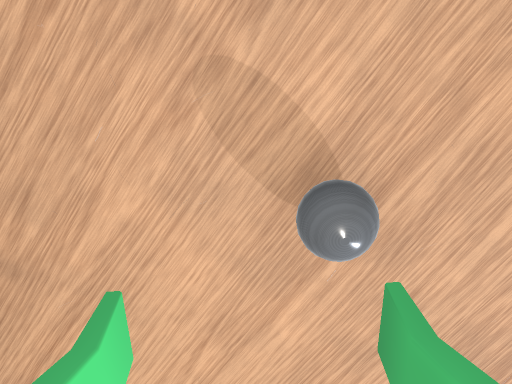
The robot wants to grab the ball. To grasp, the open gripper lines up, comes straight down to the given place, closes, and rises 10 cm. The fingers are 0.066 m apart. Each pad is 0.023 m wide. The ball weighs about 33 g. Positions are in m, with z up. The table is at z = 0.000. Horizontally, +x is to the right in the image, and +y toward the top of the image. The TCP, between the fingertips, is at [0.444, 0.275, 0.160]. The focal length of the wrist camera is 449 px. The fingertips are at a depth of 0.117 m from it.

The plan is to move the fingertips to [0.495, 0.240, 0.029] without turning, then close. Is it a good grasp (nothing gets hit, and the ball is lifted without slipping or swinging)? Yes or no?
Yes

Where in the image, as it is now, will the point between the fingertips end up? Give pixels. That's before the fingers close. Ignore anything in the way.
[341, 213]

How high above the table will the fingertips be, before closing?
0.029 m

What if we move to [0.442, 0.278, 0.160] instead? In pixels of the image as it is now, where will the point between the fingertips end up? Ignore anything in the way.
[246, 312]

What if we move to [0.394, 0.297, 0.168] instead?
[32, 274]
